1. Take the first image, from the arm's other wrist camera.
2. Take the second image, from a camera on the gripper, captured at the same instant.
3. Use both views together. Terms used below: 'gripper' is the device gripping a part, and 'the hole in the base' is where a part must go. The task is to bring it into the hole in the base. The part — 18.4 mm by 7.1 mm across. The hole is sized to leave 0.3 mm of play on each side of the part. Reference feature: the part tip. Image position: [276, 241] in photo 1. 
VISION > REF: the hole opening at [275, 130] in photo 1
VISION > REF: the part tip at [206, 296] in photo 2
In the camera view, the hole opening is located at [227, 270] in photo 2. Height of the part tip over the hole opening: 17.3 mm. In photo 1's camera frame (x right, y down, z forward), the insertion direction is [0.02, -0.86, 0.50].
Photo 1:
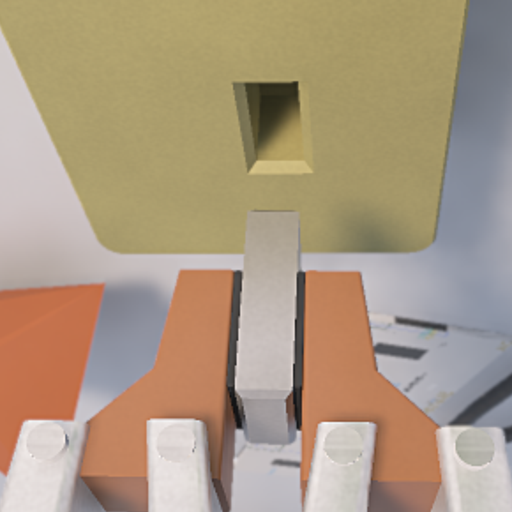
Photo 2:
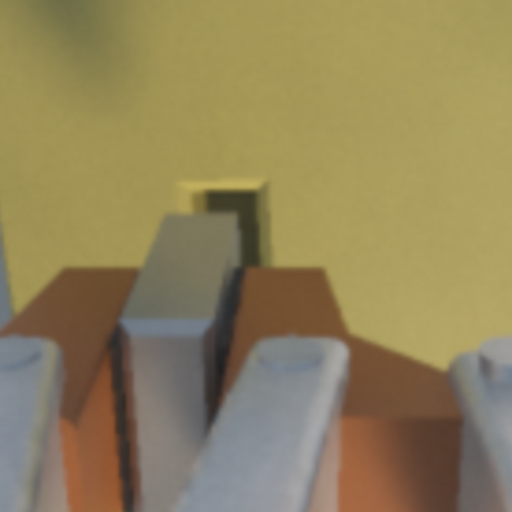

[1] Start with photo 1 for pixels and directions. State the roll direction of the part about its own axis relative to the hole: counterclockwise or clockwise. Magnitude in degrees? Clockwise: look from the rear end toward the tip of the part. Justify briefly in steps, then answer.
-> Across its tip, its midline runs from [258, 241] to [294, 242]
Matched to the hole, that would run from [258, 241] to [294, 241]
So it's rolled about 2° clockwise
Answer: 2° clockwise
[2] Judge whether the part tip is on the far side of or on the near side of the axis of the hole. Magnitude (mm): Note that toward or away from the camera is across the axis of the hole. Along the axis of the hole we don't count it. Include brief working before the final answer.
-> Photo 1: tip at [276, 241], hole at [275, 130]
Photo 2: tip at [206, 296], hole at [227, 270]
Let g be the gap along the axis, d the offset away from photo 1's camera, and s the offset to the right in photo 1
s ≈ 0.9 mm
In photo 1 it looks 15.9 mm out along the axis: 0.79 g + 0.62 d = 15.9
In photo 2 it looks 3.1 mm out along the axis: 0.37 g - 0.91 d + 0.17 s = 3.1
Solving: g = 17.2 mm, d = 3.7 mm
Answer: 3.7 mm to the far side
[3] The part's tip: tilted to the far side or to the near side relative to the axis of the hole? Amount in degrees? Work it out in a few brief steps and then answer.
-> Tip at [276, 241]
20 mm back along its center line: [269, 368]
If it were straight, that would be at [270, 368]
The difference has a component of 0.0 px to the near side
At about 3.01 px/mm, that's 0.0 / 3.01 = 0.0 mm
Its rear end leans asin(0.0 / 20) = 0° that way
Answer: 0°
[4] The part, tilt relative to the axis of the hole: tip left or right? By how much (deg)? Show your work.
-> Tip at [276, 241]
20 mm back along its center line: [269, 368]
If it were straight, that would be at [270, 368]
The difference has a component of 1.1 px left
At about 7.45 px/mm, that's 1.1 / 7.45 = 0.1 mm
Its rear end leans asin(0.1 / 20) = 0° that way
Answer: 0°
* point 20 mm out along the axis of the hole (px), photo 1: [270, 244]
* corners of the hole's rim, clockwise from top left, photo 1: [243, 89], [297, 88], [304, 168], [256, 168]
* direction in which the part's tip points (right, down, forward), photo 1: [0.03, -0.86, 0.50]
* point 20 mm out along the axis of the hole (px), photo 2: [211, 342]
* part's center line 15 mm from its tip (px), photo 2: [189, 361]
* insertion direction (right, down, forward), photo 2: [0.00, -0.37, 0.93]
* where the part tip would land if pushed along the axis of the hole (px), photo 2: [221, 240]
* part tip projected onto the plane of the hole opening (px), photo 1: [280, 146]
